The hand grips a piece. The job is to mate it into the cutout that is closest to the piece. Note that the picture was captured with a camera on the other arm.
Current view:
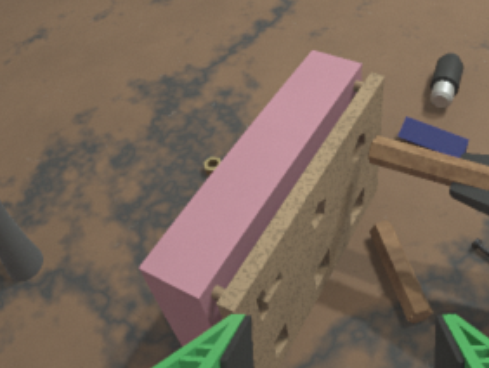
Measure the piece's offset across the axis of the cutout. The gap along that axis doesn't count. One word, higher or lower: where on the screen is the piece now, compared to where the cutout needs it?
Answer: higher
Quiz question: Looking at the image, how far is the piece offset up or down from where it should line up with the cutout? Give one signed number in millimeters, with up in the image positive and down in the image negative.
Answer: +1.1 mm
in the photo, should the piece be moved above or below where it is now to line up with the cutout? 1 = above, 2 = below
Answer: 2
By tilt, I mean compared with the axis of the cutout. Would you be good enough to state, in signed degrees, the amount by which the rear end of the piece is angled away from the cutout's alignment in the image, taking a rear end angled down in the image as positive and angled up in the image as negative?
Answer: -2°
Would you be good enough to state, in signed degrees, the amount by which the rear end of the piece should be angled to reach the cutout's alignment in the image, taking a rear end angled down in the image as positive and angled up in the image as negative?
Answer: +2°
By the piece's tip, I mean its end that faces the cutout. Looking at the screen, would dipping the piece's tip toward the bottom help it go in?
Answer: No
